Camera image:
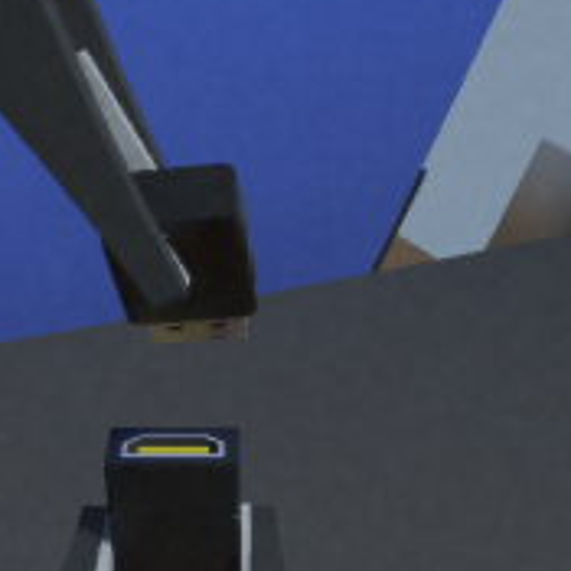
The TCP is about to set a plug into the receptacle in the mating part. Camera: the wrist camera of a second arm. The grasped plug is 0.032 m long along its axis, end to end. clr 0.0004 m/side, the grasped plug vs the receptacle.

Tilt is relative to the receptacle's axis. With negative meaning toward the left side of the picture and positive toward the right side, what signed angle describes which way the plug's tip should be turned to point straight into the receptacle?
-7.1°

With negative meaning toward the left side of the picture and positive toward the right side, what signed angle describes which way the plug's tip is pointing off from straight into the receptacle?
+7.1°

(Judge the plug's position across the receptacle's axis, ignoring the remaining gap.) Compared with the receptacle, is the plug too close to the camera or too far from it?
Too close

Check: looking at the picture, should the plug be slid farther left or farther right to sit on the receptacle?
Farther left

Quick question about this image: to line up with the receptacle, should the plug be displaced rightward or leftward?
It should be displaced leftward.

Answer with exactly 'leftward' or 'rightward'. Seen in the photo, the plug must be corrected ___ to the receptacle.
leftward

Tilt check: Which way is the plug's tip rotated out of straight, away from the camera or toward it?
The tip is rotated 33.7° away from the camera.
